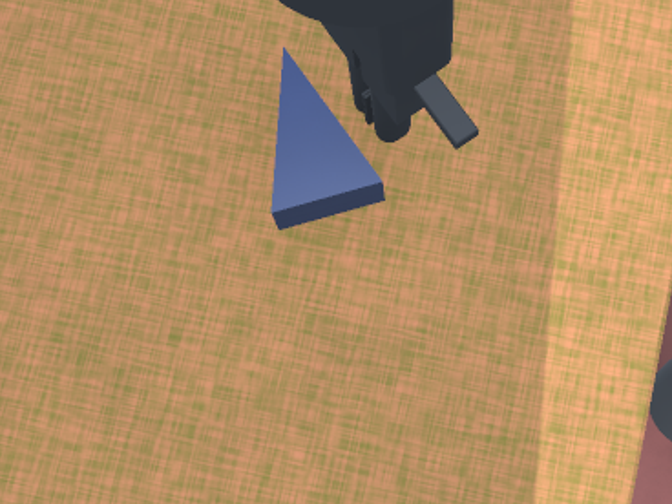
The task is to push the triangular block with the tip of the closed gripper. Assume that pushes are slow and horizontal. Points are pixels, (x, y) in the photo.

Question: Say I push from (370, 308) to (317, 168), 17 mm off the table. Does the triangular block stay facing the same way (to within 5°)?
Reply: Yes

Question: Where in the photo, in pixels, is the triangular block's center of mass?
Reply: (315, 156)

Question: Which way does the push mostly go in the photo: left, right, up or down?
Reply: up
